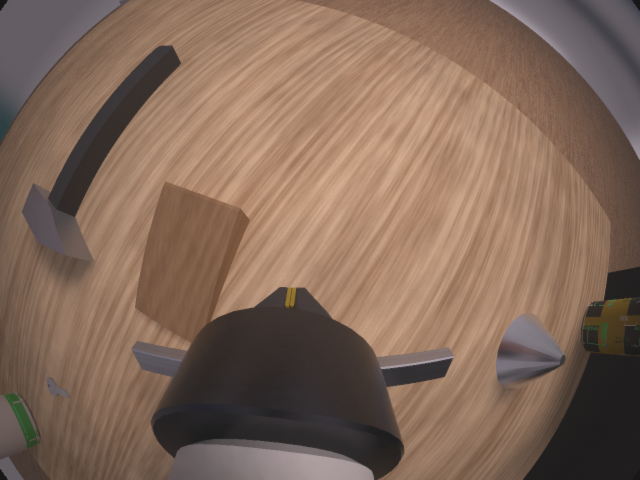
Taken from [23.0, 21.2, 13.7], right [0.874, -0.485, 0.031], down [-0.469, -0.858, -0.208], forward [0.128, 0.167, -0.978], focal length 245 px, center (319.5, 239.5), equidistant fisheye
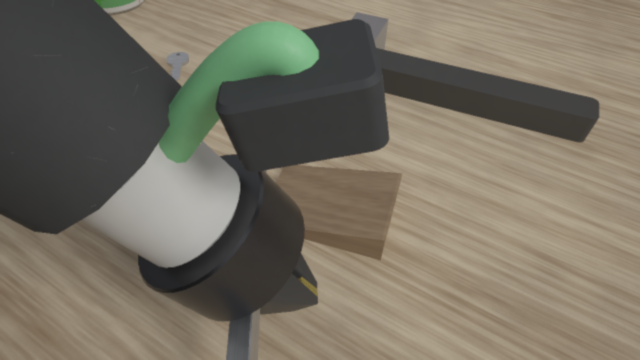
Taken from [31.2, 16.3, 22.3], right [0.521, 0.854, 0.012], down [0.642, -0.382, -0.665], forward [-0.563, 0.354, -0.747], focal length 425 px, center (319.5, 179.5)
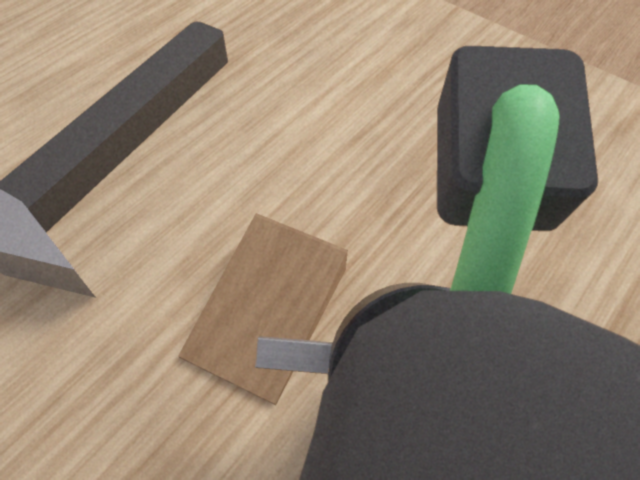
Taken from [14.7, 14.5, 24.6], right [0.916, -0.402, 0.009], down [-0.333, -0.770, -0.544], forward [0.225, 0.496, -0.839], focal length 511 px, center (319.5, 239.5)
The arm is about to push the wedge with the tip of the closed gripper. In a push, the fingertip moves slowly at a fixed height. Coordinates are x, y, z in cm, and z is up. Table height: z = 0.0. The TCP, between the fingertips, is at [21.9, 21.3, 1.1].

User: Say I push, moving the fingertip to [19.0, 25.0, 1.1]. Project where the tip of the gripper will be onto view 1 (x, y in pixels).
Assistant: [213, 263]

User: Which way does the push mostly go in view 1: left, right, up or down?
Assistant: left

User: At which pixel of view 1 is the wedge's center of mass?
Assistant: [187, 249]

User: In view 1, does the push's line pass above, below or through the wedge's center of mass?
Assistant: Through it

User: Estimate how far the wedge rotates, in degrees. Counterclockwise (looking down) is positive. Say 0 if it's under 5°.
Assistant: 0

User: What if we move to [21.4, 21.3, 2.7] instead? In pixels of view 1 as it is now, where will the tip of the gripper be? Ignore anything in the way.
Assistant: [279, 306]

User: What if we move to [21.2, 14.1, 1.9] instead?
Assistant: [348, 422]

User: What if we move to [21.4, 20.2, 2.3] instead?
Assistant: [291, 328]

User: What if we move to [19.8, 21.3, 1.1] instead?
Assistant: [256, 319]
